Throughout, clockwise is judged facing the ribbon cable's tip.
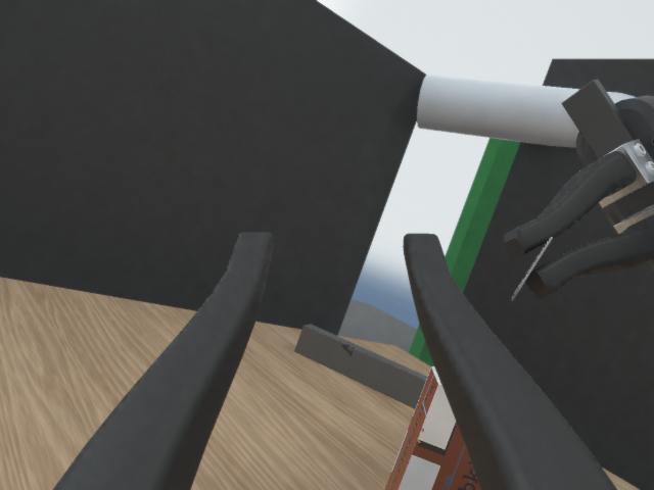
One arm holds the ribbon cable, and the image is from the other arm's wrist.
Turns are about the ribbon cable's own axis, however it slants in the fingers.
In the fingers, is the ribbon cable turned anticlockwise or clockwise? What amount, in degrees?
Anticlockwise, 30 deg
